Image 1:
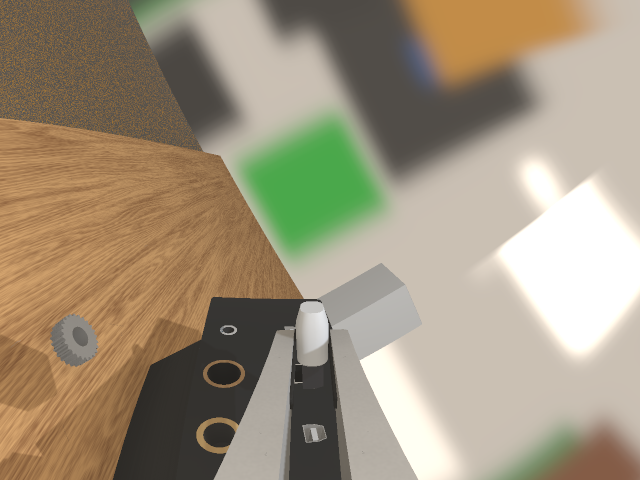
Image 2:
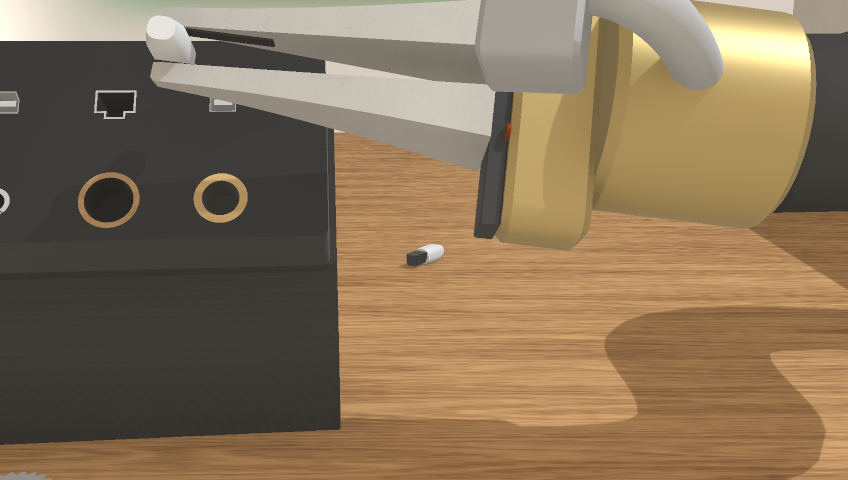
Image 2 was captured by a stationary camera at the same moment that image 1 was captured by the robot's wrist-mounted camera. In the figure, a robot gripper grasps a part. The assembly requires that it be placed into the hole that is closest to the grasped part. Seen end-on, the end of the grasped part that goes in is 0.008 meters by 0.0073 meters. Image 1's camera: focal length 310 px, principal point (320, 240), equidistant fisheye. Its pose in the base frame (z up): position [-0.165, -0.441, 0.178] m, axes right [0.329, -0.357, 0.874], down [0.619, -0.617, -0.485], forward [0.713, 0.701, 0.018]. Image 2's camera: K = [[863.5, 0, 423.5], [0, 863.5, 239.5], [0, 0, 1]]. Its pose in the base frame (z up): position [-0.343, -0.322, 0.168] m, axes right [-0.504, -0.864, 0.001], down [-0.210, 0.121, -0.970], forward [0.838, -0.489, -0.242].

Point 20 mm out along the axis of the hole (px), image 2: (214, 71)
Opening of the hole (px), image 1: (314, 432)
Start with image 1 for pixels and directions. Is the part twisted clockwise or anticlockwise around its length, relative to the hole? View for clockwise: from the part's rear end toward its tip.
Clockwise
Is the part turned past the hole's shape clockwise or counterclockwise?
clockwise
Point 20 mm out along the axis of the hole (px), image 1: (320, 399)
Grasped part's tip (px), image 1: (313, 382)
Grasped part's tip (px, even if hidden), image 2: (185, 74)
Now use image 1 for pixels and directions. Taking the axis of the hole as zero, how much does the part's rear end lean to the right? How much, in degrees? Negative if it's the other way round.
-6
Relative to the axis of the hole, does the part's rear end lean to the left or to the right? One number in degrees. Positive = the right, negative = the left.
-6
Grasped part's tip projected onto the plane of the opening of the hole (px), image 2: (195, 103)
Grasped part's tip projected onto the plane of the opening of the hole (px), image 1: (308, 415)
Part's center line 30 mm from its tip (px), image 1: (311, 312)
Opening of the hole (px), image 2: (223, 100)
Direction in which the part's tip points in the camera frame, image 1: [0.00, 0.96, 0.27]
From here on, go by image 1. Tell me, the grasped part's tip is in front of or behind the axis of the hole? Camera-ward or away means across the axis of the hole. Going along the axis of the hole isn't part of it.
Behind
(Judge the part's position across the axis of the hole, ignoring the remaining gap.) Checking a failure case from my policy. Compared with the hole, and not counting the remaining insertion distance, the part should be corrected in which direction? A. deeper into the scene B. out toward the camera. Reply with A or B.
B
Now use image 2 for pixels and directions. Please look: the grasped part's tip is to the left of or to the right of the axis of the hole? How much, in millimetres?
Left, 9 mm
